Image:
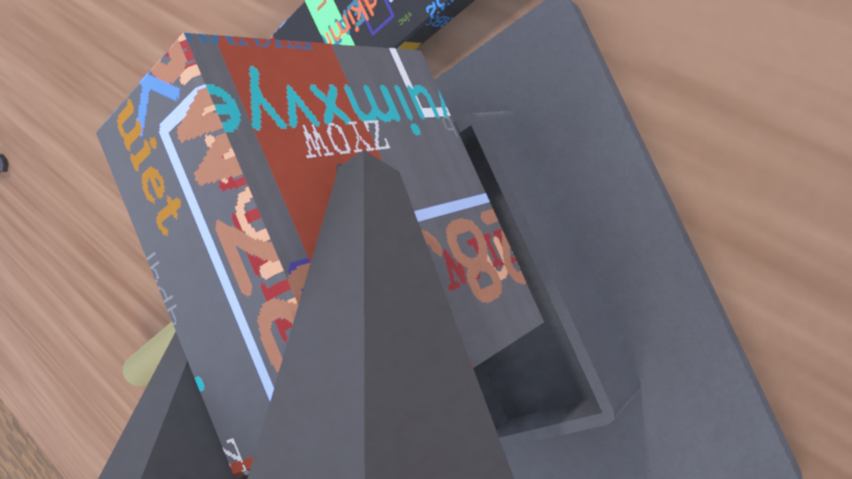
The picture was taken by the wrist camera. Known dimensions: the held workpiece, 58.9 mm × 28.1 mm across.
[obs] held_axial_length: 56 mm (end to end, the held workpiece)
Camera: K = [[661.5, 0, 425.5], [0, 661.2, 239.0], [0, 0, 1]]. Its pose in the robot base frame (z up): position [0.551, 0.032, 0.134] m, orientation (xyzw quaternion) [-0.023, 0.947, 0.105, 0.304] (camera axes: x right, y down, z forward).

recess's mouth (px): (476,291)
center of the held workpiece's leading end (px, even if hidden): (432,211)
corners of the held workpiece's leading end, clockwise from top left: (339,119), (422,57), (540,317), (442,353)
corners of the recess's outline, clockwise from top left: (369,189), (471,125), (602,412), (480,442)
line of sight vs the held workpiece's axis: 36 degrees
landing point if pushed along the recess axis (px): (439,209)
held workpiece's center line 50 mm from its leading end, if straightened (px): (242,261)

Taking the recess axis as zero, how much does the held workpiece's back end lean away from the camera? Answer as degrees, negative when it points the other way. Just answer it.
0

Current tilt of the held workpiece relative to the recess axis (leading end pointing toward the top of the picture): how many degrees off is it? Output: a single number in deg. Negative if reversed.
0

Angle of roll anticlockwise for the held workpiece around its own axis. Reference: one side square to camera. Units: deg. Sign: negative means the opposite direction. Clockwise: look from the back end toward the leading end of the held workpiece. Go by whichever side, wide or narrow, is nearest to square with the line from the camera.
12

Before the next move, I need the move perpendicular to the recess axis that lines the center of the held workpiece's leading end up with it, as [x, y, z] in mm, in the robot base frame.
[-9.1, 16.7, 0.0]

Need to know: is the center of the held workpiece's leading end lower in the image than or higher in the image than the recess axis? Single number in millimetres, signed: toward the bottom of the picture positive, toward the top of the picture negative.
-19.0

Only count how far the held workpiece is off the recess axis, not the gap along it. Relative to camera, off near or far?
Far

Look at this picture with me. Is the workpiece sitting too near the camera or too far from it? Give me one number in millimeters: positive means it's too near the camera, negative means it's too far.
-1.7 mm

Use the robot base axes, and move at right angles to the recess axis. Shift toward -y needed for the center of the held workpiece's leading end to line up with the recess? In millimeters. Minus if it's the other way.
-16.7

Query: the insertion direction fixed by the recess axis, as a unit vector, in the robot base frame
[0.00, 0.00, -1.00]
